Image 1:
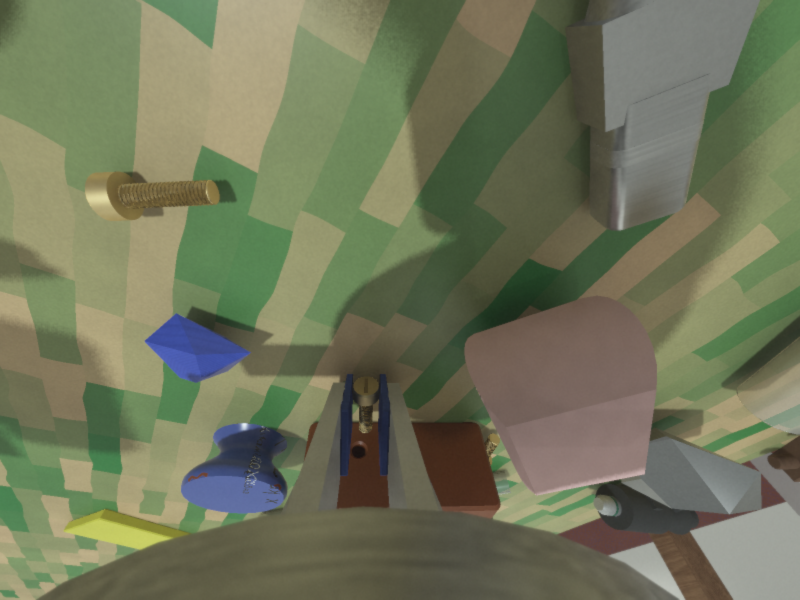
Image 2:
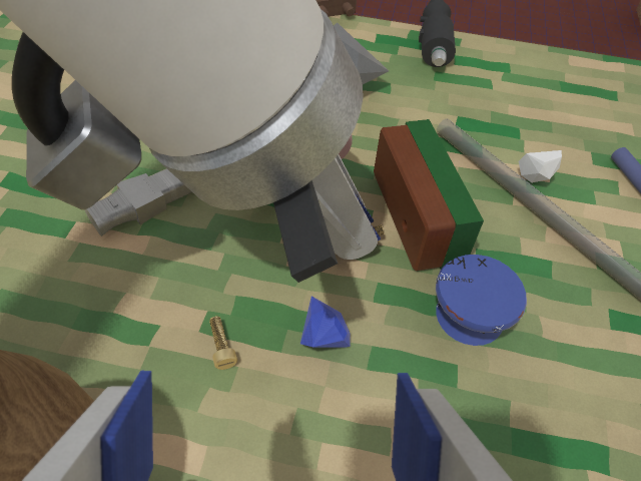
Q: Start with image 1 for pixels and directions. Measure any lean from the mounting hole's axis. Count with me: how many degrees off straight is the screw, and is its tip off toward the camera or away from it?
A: 7.1 degrees, toward the camera.
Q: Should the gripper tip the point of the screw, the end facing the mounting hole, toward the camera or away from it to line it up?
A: Away from it
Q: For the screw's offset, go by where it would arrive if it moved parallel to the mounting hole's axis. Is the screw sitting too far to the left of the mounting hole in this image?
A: No
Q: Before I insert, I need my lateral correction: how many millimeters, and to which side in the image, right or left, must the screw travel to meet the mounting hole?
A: 2.5 mm, left
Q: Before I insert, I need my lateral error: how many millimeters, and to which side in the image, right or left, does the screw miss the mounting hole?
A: 2.5 mm, right
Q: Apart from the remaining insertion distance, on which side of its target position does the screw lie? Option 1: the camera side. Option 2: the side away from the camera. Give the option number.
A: 2
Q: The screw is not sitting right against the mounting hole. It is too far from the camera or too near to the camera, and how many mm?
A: Too far from the camera, by 3.5 mm.
